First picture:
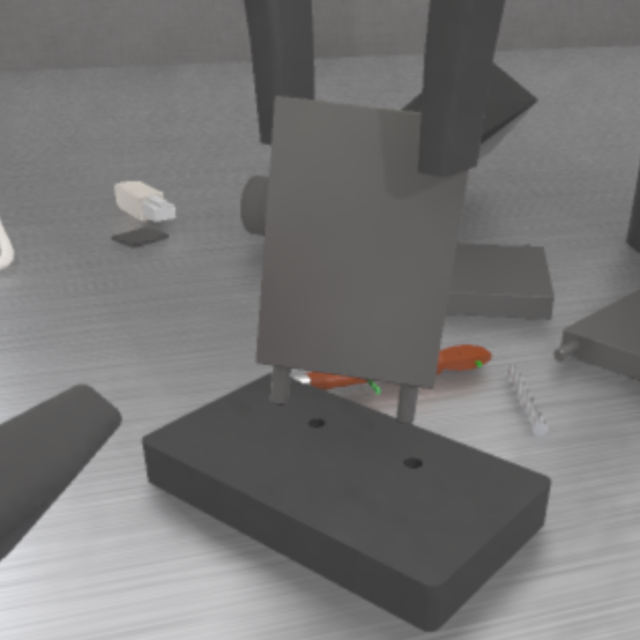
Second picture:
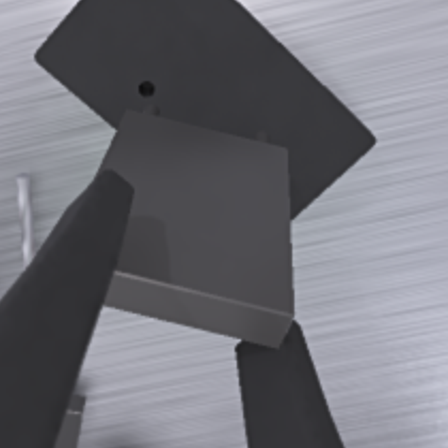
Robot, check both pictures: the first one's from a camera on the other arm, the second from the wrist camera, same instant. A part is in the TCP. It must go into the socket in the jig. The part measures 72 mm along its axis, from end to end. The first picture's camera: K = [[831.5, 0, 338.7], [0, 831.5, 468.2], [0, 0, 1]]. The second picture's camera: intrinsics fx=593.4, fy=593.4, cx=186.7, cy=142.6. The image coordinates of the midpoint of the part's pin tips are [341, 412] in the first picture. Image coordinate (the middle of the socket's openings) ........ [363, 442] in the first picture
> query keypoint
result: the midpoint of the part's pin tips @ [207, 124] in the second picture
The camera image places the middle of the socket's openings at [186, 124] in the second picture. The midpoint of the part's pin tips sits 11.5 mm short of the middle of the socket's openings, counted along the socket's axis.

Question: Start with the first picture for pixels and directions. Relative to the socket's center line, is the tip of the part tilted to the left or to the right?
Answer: left

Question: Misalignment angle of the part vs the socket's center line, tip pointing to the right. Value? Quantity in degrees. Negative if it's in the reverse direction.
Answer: -6

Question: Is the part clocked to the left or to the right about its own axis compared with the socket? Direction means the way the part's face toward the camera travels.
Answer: right

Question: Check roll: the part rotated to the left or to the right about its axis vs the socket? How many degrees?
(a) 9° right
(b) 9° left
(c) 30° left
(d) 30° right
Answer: d

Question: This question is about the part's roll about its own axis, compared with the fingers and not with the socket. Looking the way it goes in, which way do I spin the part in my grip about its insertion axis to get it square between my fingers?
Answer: Clockwise

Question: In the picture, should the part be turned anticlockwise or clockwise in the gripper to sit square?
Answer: clockwise

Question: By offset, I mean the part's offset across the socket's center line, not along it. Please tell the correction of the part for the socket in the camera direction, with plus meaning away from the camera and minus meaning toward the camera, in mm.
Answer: +4 mm

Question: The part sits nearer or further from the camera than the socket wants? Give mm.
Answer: Nearer, 4 mm.

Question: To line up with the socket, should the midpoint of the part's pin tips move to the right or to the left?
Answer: right

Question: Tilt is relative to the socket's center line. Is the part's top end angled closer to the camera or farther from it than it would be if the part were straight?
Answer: It's angled farther from the camera.

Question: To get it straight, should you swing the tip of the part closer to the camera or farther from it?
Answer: farther
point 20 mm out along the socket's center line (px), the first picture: [364, 375]
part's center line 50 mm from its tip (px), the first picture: [364, 211]
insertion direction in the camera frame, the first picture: [0.00, 0.84, 0.54]
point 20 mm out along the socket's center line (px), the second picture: [186, 146]
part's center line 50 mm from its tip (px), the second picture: [185, 230]
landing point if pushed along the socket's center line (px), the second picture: [205, 112]
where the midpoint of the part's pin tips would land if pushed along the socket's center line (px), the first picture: [341, 450]
